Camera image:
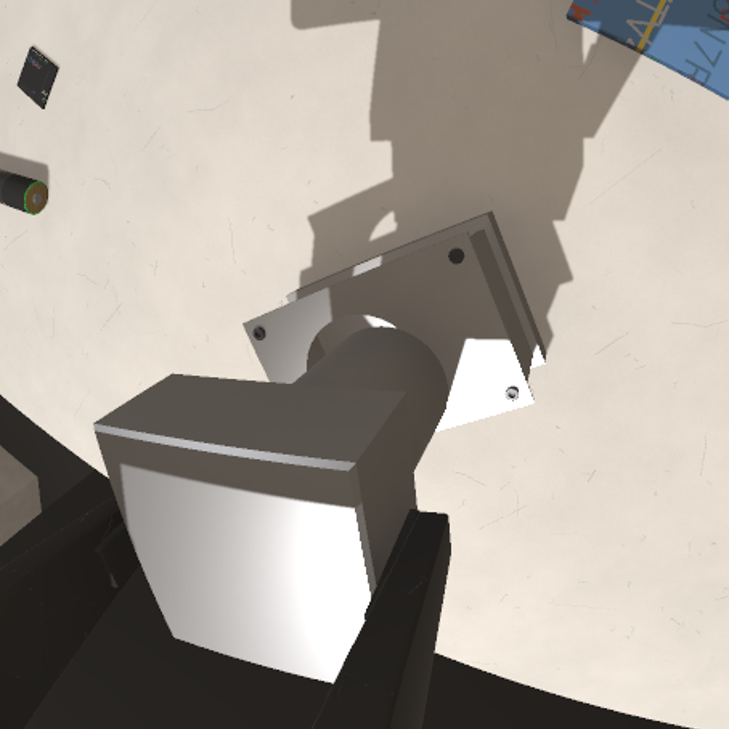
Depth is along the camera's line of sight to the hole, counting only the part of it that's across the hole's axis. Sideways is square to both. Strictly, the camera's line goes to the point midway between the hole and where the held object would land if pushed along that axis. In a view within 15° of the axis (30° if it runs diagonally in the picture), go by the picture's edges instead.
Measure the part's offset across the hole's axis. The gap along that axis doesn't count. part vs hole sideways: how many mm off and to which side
7.6 mm, right
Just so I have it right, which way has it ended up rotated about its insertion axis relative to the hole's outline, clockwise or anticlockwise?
Clockwise
